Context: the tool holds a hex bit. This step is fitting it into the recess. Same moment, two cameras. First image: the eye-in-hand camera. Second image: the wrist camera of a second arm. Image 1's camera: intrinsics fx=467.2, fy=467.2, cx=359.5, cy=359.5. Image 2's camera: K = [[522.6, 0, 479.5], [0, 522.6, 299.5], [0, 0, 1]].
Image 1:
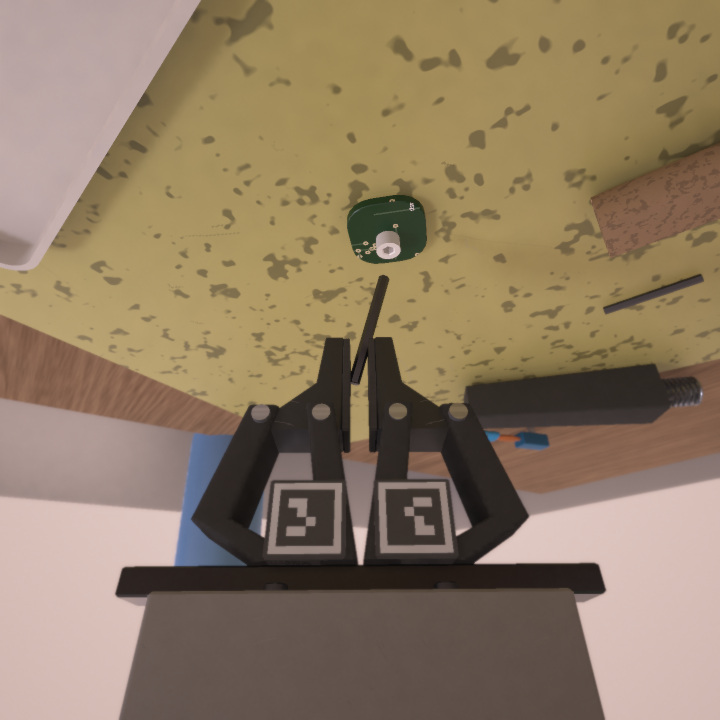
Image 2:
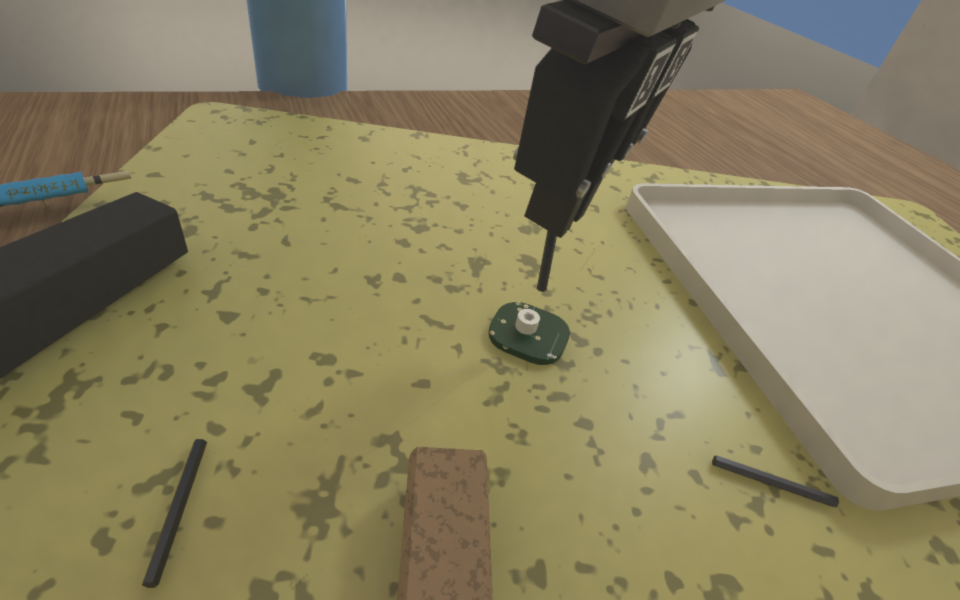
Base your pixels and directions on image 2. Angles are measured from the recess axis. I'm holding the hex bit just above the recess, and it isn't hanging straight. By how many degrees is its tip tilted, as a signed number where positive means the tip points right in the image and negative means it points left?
5°
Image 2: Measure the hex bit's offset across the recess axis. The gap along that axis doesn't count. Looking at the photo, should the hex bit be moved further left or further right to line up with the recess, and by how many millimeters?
Further left, 1.6 mm
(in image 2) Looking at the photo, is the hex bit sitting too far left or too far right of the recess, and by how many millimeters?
Too far right, 1.6 mm
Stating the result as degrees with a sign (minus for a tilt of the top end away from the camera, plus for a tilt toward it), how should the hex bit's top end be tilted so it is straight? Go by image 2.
+20°
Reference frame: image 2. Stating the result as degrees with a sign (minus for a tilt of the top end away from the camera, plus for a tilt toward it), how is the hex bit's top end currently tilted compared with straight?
-20°
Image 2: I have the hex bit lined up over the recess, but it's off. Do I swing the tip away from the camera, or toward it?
Away from the camera.
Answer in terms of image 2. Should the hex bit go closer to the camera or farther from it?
Closer
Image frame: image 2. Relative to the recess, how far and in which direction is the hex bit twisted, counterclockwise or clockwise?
It's twisted 11° counterclockwise.
